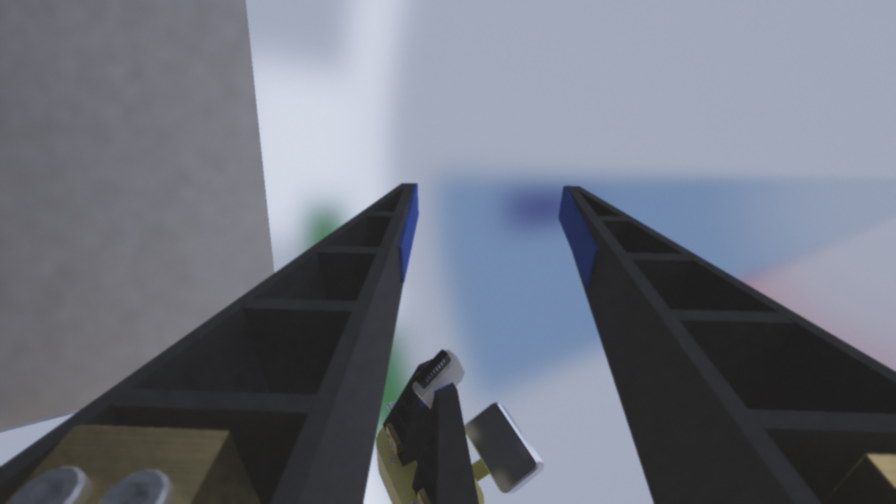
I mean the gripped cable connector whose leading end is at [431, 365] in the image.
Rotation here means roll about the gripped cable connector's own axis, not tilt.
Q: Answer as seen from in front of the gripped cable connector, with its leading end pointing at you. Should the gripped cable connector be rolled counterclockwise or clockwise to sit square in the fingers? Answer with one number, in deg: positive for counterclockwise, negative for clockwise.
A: -14

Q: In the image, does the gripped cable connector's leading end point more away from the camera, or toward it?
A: Toward
